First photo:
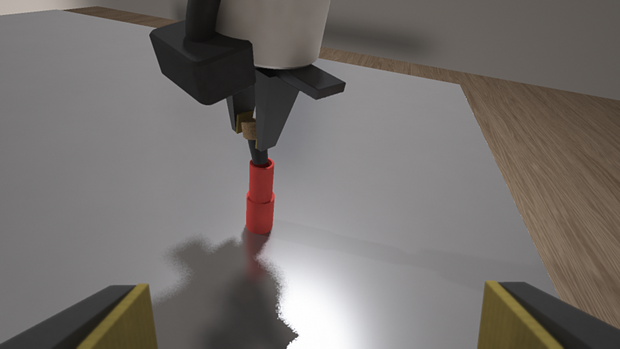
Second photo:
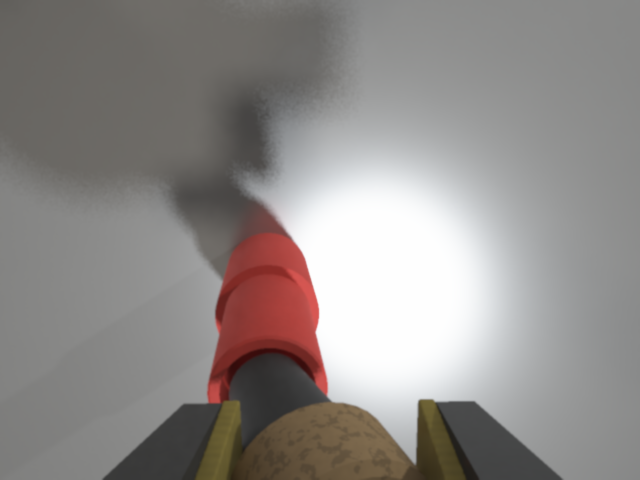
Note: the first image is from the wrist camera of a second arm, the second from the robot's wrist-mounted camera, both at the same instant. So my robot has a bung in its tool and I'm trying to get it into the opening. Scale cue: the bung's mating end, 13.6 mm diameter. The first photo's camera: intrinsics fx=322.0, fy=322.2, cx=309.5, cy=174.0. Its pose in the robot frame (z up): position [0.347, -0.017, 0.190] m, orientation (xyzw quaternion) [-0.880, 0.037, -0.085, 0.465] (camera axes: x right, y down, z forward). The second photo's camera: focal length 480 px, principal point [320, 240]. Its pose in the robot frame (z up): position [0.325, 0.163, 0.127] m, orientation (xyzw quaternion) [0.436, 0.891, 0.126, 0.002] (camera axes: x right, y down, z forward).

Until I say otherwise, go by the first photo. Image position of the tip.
[260, 161]
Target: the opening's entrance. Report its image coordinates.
[261, 162]
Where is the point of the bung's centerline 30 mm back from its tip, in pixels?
[255, 121]
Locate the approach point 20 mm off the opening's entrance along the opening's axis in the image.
[262, 138]
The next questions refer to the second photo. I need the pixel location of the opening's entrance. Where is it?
[268, 392]
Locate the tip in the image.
[266, 388]
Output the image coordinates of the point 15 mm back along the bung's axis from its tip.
[299, 452]
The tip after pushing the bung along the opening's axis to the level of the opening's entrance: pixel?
[266, 382]
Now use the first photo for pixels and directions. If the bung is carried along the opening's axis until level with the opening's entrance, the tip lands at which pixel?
[260, 163]
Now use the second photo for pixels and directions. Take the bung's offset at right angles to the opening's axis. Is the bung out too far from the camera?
No
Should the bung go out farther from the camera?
Yes
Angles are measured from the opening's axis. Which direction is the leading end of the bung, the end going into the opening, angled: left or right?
left
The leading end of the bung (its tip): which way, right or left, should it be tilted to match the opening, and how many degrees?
Right, 15°
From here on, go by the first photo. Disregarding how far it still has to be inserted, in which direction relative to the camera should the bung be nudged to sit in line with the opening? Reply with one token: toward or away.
away
